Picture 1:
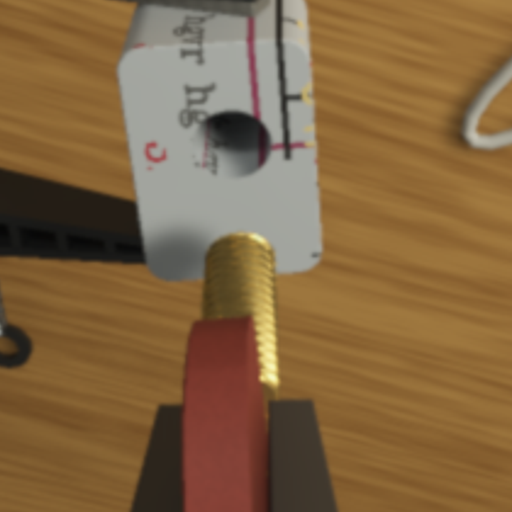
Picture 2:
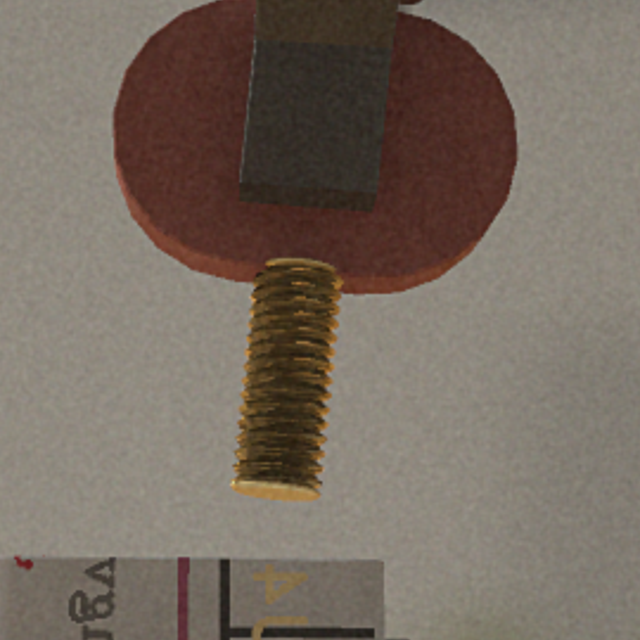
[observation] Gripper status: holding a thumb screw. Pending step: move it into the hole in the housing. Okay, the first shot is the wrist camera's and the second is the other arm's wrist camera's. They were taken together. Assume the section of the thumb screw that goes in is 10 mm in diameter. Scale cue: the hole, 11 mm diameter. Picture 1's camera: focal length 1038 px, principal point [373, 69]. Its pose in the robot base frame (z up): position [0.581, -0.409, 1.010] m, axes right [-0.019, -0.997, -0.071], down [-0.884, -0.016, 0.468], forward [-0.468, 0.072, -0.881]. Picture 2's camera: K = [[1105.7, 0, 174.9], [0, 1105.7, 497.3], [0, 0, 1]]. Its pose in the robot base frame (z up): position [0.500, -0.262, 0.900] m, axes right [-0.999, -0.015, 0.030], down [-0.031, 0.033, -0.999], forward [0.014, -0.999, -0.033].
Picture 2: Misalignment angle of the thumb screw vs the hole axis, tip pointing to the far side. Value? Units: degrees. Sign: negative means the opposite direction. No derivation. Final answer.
-1

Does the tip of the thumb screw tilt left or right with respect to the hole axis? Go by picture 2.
Left
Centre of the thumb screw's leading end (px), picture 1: [240, 257]
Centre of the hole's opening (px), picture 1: [232, 144]
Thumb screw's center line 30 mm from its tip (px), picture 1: [237, 437]
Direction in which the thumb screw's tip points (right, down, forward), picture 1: [-0.10, -0.54, 0.84]
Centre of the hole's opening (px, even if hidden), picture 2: [148, 566]
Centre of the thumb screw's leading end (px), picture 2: [275, 494]
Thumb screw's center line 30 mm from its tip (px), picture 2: [303, 226]
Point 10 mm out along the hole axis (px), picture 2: [149, 473]
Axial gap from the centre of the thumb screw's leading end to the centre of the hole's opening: 8 mm
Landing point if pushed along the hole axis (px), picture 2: [275, 567]
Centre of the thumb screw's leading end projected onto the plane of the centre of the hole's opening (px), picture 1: [241, 224]

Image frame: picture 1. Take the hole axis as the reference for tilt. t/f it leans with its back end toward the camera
false

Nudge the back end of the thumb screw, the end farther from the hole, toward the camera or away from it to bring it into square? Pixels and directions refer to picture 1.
Toward the camera

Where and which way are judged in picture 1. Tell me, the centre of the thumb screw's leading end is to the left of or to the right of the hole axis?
Right
